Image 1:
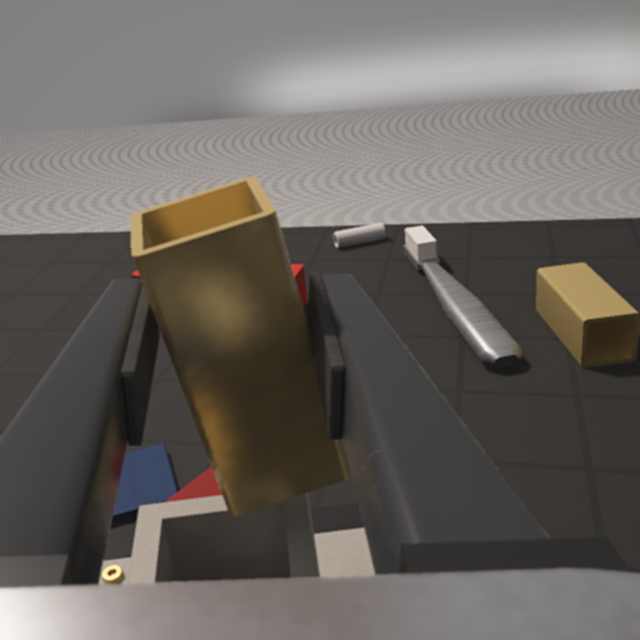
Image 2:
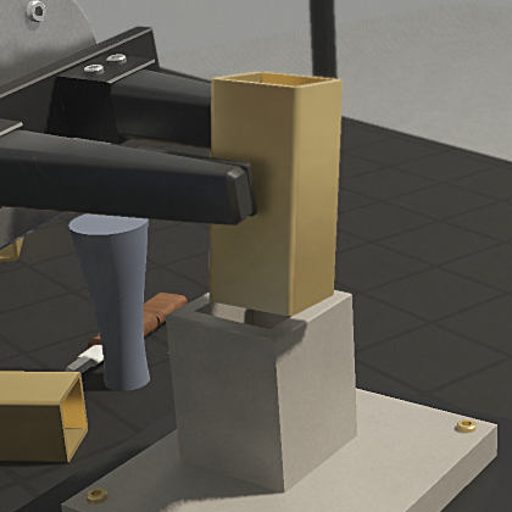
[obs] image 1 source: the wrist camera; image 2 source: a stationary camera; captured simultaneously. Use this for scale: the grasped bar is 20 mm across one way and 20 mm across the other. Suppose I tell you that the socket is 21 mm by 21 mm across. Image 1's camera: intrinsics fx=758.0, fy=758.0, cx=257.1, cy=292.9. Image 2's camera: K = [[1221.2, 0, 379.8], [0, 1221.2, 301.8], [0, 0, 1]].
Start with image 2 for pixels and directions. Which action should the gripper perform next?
Tilt the grasped bar's tail end 5.1° to the left and 6.0° toward the viewer, pivoting on its tip. Turn it 7.1° clockwise, as seen from its tail end. Move the grasped bar 3 mm to the left and 16 mm away from the viewer. Then push it straight in.

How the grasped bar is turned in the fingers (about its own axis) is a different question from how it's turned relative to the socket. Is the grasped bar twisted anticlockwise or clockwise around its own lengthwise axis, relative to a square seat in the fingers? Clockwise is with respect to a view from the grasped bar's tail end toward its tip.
Anticlockwise
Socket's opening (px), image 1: [222, 556]
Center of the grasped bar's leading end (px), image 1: [279, 460]
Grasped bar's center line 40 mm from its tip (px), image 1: [209, 246]
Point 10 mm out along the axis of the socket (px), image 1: [212, 507]
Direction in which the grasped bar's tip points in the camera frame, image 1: [0.27, 0.87, 0.41]
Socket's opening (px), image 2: [260, 303]
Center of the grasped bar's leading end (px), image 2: [272, 297]
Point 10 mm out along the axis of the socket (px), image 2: [257, 261]
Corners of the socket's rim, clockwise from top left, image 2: [193, 311], [250, 280], [325, 296], [270, 329]
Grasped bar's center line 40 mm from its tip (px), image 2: [277, 105]
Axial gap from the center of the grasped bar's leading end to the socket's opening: 8 mm
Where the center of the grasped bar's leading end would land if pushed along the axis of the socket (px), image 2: [274, 331]
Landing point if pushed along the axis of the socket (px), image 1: [284, 497]

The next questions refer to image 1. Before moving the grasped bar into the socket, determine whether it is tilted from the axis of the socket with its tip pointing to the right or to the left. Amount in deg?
Right, 7.8°

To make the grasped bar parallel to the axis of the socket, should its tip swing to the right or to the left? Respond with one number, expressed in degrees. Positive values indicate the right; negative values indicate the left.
-7.8
